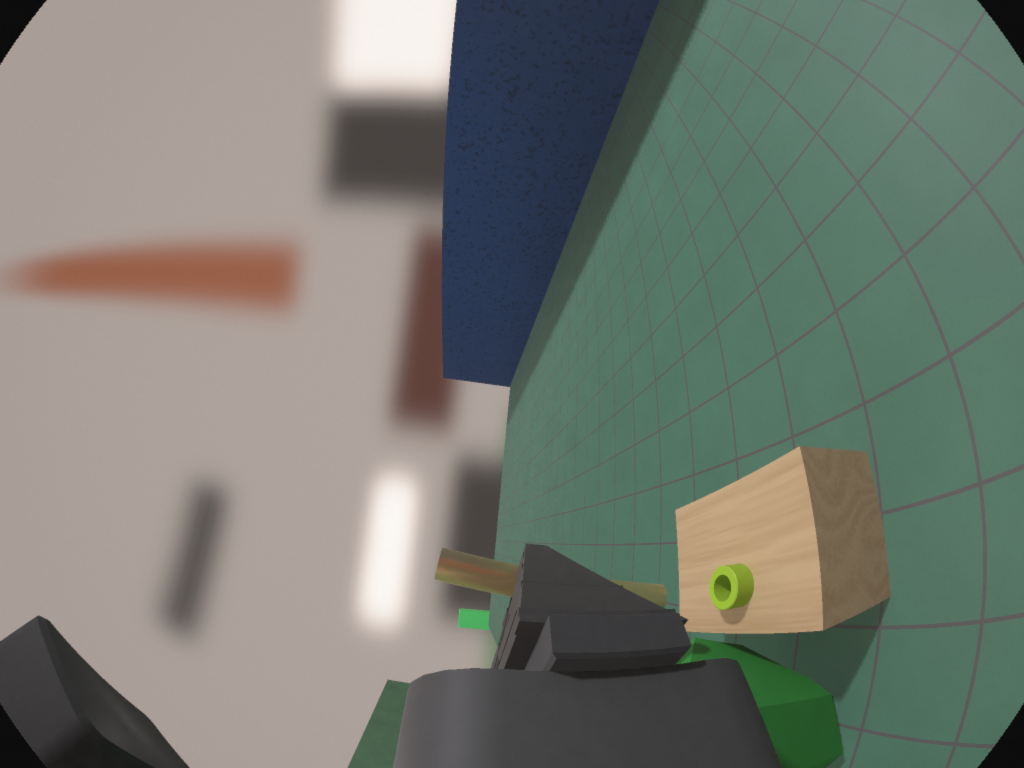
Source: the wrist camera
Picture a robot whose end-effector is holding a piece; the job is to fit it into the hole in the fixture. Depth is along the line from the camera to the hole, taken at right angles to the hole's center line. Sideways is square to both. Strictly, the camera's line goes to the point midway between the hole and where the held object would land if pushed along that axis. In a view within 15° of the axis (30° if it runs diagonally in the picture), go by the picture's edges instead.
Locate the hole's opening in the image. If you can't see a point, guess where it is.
(722, 588)

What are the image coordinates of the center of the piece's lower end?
(659, 599)

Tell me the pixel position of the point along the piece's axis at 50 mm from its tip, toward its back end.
(493, 576)

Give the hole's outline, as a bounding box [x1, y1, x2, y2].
[713, 574, 731, 601]

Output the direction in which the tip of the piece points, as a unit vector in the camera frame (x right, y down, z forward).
[0.97, 0.25, 0.03]

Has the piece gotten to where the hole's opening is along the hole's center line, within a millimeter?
No

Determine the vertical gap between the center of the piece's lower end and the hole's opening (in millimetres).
26.1 mm

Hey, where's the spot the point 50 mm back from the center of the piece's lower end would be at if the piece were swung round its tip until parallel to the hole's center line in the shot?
(490, 600)

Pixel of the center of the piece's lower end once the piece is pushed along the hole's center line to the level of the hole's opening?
(724, 590)

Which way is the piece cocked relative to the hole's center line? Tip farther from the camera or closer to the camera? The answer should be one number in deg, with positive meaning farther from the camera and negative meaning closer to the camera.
0

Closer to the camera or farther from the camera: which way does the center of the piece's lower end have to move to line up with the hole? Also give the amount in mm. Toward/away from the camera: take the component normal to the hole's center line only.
Farther, 1.3 mm

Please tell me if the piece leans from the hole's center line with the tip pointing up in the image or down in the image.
Down

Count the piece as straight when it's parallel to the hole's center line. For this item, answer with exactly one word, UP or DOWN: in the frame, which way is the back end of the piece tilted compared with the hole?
UP

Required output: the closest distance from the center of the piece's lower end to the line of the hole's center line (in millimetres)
1.7 mm
